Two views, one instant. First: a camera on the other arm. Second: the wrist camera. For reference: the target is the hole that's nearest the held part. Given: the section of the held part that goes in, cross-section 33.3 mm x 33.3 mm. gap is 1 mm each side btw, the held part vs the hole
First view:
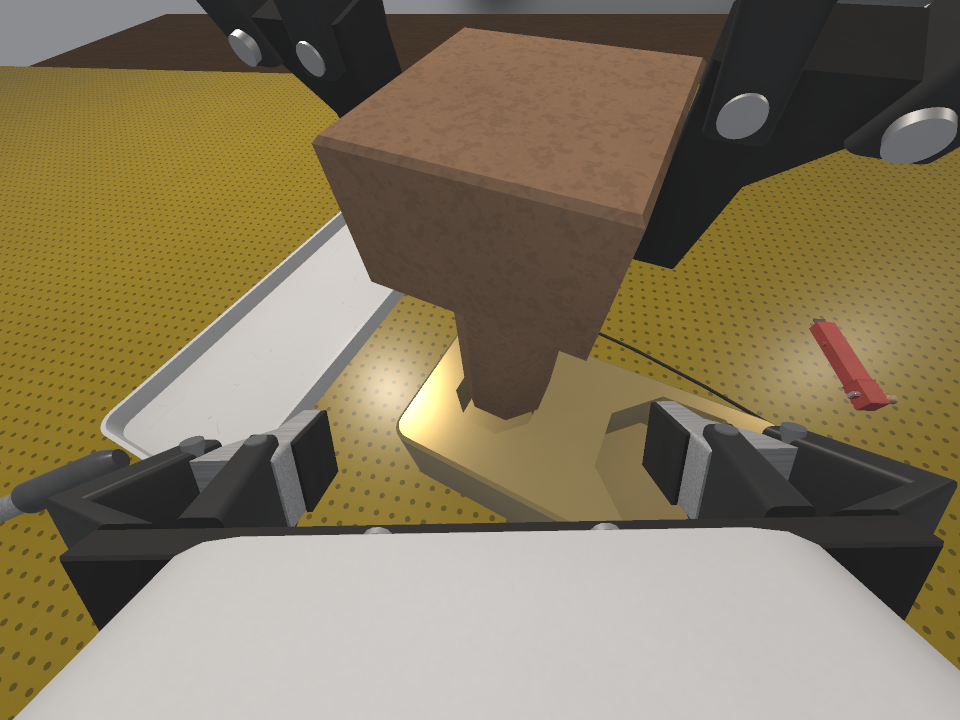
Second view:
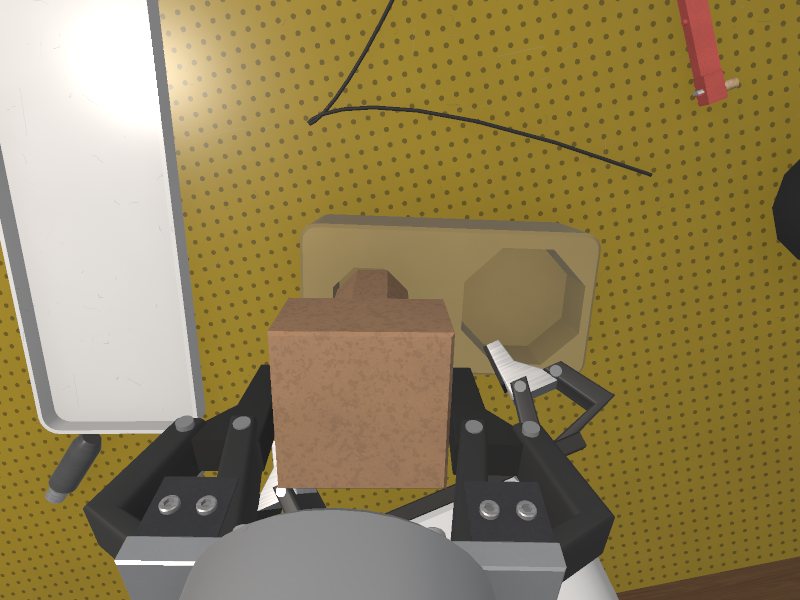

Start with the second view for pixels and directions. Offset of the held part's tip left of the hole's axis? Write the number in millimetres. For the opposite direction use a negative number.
-2.2
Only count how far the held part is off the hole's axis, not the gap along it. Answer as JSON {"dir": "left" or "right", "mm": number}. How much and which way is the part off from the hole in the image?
{"dir": "right", "mm": 2.2}
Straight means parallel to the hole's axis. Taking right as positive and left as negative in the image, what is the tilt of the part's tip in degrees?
-1.9°
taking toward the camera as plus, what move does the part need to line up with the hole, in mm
-2.9 mm
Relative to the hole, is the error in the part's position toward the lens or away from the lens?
Toward the lens
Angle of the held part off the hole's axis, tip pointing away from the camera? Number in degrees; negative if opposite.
-2.3
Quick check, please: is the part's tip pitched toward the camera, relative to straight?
Yes
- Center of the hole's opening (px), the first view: x=498, y=392
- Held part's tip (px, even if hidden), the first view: x=506, y=381
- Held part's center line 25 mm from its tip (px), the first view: x=508, y=349
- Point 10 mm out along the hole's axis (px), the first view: x=498, y=381
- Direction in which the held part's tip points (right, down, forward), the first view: [0.04, 0.52, 0.86]
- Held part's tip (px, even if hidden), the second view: x=372, y=302
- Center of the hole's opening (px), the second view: x=368, y=302
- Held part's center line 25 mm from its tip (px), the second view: x=371, y=320
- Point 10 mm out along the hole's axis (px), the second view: x=366, y=308
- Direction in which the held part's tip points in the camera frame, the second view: [-0.02, -0.30, 0.95]
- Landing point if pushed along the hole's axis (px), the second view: x=373, y=298
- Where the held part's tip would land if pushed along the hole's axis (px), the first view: x=506, y=390
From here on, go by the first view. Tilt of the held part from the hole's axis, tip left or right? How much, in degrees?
0.2° left
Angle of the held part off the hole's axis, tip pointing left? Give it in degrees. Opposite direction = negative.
0.2
